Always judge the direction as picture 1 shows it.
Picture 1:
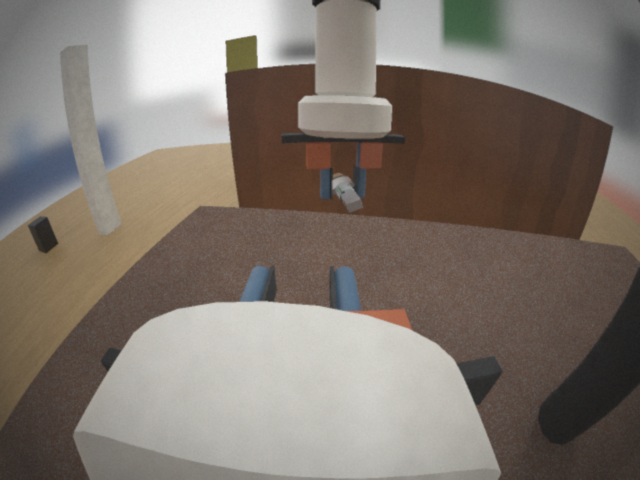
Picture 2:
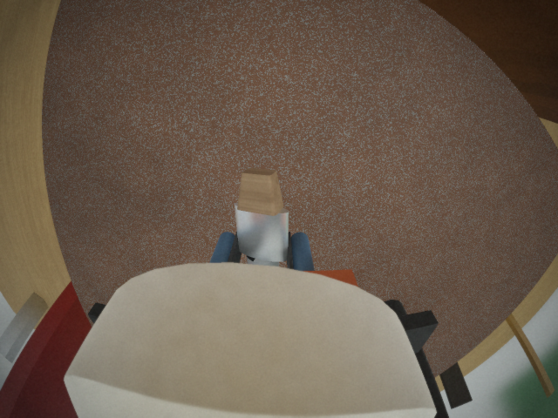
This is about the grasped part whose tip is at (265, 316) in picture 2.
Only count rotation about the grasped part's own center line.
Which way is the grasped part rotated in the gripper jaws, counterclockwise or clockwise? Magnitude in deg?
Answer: 19.9° counterclockwise
